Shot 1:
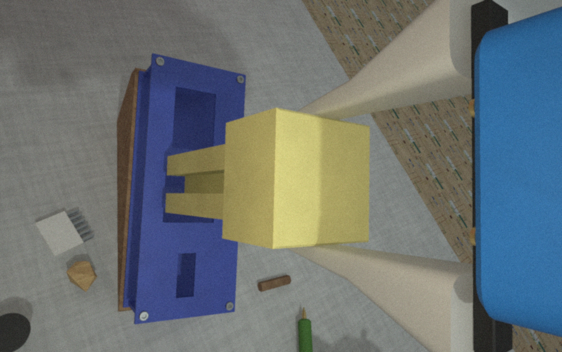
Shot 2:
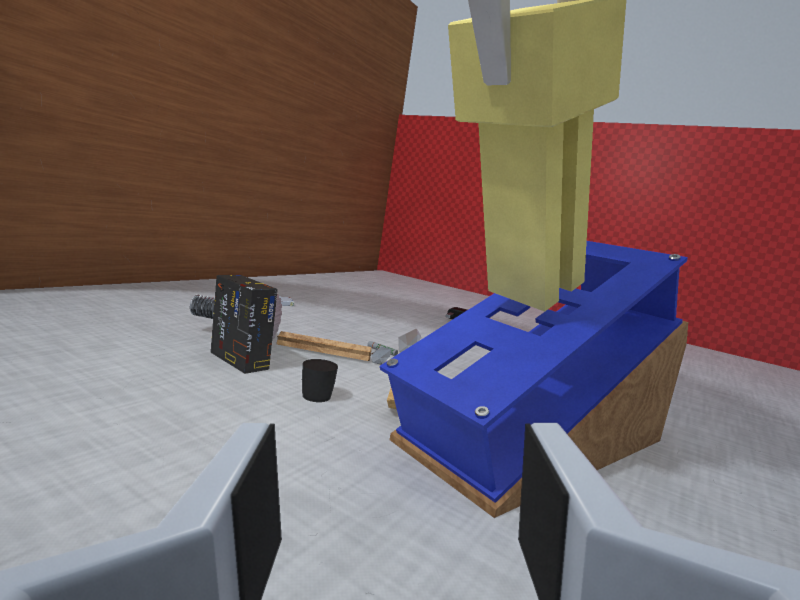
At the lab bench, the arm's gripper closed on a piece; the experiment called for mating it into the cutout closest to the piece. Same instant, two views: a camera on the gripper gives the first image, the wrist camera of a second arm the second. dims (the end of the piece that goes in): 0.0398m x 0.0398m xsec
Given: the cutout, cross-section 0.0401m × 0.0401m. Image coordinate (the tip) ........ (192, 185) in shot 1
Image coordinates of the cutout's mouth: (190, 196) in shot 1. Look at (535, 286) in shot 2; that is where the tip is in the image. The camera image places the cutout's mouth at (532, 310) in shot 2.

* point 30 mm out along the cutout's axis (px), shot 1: (204, 196)
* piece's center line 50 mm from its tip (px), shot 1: (224, 184)
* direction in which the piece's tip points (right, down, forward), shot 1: [-0.59, 0.03, 0.80]
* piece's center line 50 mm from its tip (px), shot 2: (535, 207)
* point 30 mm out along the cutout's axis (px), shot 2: (528, 265)
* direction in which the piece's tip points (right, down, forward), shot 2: [0.14, 0.85, 0.51]
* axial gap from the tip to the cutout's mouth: 12 mm
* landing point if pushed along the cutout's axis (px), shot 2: (537, 304)
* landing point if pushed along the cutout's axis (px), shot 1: (187, 185)

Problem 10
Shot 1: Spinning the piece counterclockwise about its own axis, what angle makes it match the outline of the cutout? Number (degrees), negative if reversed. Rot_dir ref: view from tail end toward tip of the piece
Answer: -1

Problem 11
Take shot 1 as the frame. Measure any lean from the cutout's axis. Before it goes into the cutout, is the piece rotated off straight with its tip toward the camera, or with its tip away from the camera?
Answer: It's rotated with its tip toward the camera.

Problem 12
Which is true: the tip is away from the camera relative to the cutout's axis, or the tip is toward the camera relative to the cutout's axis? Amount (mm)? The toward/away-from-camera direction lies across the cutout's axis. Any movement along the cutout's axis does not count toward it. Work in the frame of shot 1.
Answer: toward, 2 mm

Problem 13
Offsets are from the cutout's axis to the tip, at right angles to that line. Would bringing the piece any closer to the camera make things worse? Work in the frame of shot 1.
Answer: Yes

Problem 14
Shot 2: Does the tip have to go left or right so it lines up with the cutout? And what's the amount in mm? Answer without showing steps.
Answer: left, 3 mm

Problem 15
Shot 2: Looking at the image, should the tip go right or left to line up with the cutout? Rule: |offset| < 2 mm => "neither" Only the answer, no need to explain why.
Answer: left
